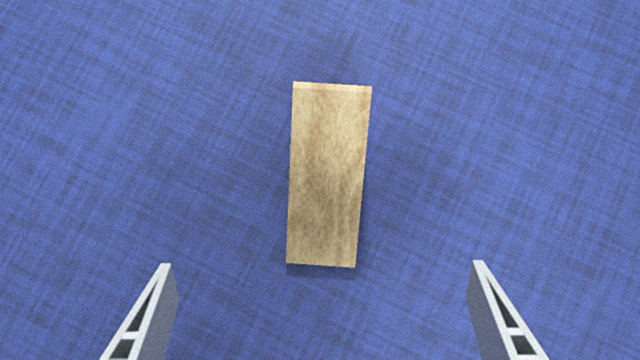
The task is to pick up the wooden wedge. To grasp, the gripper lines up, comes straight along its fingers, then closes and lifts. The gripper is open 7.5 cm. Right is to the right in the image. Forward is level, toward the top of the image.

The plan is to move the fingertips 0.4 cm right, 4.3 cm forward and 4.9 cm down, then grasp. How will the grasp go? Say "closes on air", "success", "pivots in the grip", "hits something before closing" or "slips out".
success
